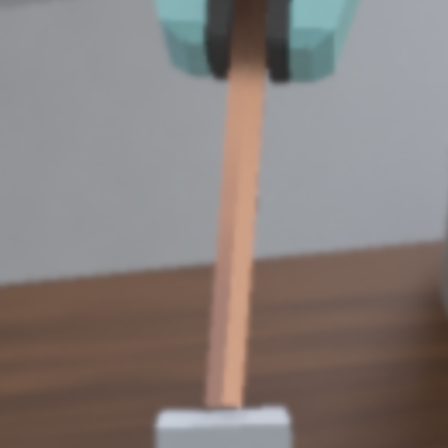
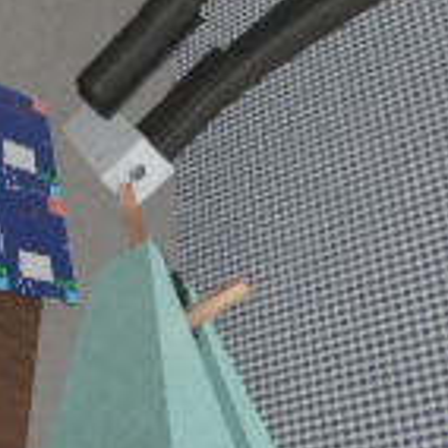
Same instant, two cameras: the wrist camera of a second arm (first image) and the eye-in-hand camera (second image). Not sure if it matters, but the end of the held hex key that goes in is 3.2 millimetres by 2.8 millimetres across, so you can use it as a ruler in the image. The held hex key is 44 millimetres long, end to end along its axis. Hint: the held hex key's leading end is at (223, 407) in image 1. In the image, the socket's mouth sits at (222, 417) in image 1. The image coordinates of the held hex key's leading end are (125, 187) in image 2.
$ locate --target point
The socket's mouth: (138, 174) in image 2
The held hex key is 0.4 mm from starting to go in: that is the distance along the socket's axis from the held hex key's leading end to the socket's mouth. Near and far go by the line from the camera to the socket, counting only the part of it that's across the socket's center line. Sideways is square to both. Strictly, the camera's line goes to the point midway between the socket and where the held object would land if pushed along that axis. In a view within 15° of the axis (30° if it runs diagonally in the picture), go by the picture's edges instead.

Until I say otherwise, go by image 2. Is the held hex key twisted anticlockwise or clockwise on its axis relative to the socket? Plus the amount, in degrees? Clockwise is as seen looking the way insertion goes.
Hard to tell from this view: probably between 37° clockwise and 4° anticlockwise. A closer look or another angle would help.

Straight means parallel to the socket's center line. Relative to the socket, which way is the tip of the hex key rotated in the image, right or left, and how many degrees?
Right, 13 degrees

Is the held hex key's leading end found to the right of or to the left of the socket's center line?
Left
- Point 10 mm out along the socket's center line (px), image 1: (217, 287)
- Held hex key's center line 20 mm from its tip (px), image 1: (241, 160)
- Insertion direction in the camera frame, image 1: [0.03, 0.98, 0.19]
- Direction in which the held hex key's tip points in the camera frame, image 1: [-0.07, 1.00, -0.04]
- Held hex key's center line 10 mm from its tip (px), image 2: (131, 217)
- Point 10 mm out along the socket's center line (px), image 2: (159, 198)
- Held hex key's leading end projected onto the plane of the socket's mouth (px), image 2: (124, 186)
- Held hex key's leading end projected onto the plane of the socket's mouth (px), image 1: (223, 413)

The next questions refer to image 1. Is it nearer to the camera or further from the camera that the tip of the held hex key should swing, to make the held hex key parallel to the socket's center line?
Further

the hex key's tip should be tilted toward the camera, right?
no

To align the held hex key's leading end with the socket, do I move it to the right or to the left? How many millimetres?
Left, 0.1 mm
